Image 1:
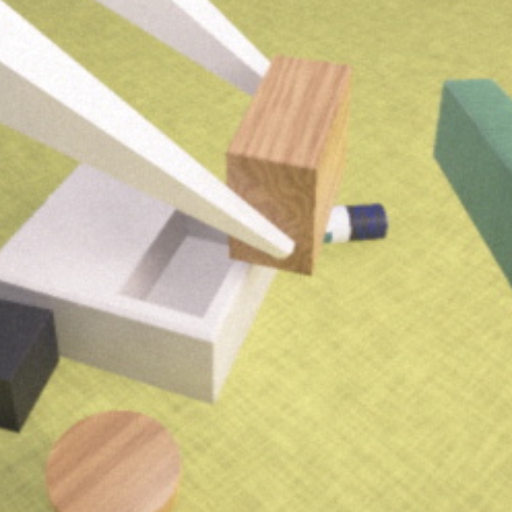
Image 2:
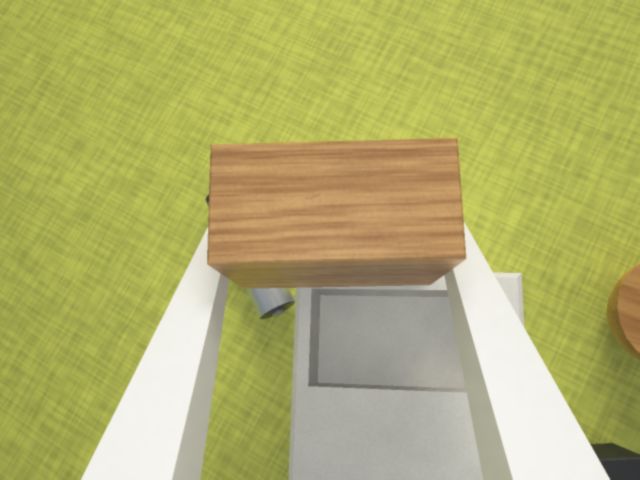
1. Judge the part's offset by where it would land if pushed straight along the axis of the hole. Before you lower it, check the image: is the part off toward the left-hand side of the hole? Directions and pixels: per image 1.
No
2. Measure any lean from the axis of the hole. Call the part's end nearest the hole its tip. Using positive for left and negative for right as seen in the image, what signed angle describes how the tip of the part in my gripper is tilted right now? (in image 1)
-1.9°
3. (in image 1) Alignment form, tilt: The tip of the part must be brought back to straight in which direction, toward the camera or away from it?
The tip must be brought back 6.0° toward the camera.
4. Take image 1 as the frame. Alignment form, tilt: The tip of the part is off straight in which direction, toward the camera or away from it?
The tip is off straight by 6.0° away from the camera.
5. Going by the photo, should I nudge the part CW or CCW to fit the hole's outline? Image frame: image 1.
Nudge it 2.6° CW.
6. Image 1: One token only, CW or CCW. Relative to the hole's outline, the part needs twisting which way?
CW
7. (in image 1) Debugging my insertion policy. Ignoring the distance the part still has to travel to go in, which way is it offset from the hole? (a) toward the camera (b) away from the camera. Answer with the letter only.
b
